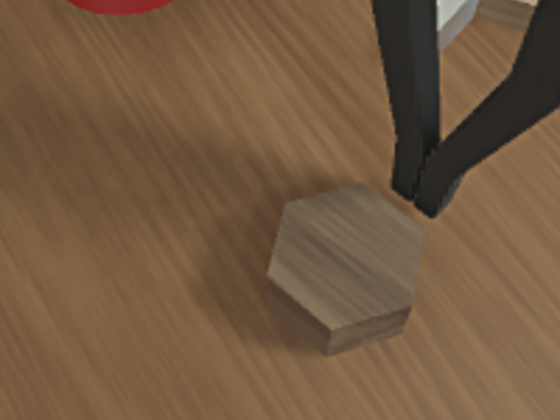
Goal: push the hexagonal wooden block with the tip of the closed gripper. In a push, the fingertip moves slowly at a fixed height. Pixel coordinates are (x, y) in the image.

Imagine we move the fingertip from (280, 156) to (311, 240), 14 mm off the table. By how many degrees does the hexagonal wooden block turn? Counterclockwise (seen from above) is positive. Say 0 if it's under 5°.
14
